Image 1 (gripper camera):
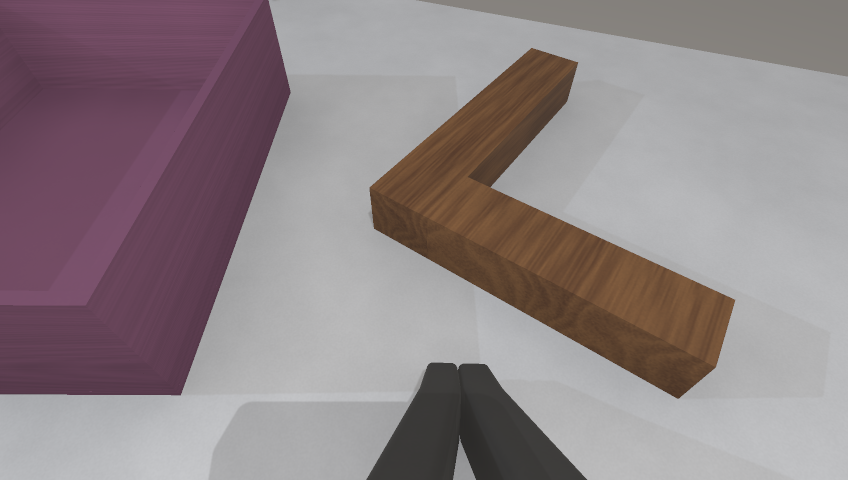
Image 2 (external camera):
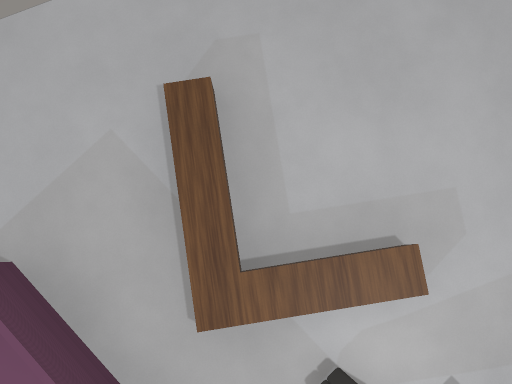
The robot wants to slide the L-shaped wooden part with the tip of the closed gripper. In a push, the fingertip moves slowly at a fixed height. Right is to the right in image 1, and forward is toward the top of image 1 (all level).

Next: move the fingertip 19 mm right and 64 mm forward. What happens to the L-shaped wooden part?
It slides along with almost no turn.
